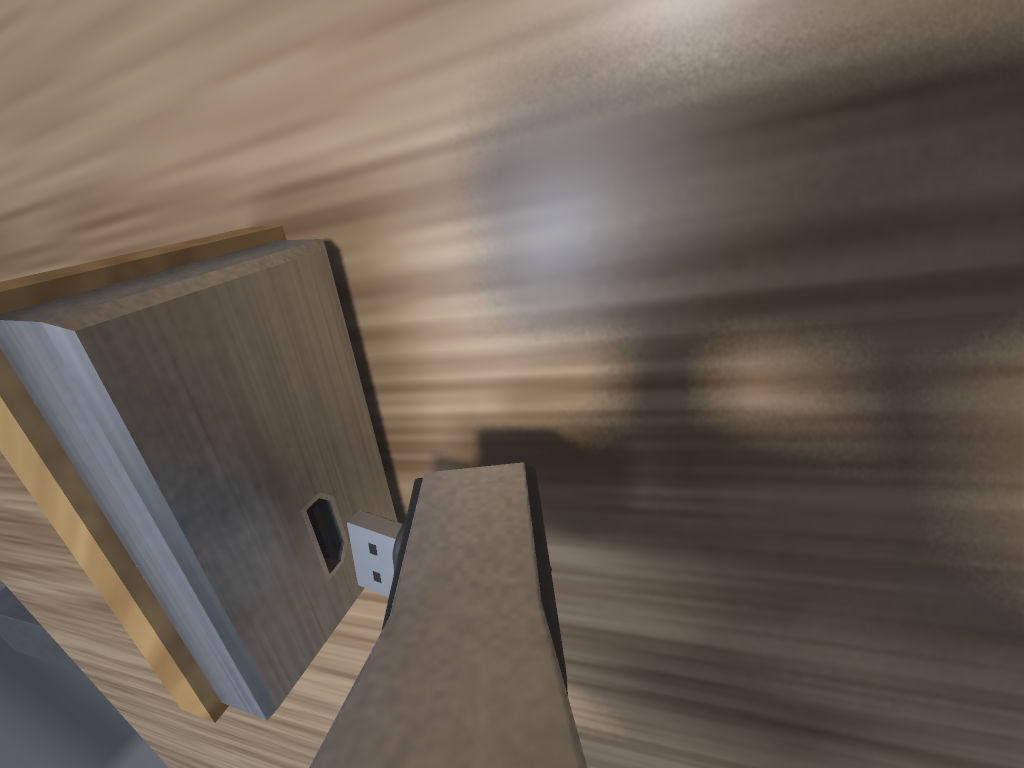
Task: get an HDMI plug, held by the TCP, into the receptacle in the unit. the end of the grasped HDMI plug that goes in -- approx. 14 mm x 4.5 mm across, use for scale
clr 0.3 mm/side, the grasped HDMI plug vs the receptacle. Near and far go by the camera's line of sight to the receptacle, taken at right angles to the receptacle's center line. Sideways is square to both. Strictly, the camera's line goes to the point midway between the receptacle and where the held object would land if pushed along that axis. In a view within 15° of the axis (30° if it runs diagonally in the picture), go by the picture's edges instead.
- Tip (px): (360, 543)
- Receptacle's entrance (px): (328, 532)
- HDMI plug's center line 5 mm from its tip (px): (387, 553)
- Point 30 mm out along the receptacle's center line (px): (487, 567)
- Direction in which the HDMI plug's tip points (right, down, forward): [-0.94, -0.21, 0.28]
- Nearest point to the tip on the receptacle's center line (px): (376, 543)
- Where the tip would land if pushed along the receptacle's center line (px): (309, 532)
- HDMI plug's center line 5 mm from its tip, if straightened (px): (387, 549)
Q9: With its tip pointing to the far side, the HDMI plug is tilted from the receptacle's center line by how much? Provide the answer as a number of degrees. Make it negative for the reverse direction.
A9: -5
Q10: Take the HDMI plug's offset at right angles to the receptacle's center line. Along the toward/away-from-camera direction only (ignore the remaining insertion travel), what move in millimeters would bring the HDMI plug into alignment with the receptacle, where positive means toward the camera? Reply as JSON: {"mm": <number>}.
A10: {"mm": -5}
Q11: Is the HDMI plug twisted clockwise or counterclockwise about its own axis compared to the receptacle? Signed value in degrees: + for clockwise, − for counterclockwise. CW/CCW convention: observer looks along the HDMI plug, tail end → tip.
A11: 0
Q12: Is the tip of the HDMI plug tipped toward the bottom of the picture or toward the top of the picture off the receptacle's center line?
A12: Up
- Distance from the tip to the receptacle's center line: 0.005 m
